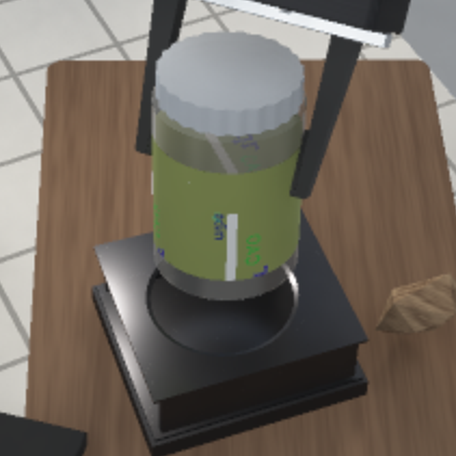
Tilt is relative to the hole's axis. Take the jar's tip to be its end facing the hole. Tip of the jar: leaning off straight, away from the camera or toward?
Toward

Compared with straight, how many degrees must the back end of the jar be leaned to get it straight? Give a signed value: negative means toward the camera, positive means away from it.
-10°

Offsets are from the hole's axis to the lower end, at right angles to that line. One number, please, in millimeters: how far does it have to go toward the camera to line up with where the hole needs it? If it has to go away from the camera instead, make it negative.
+3 mm
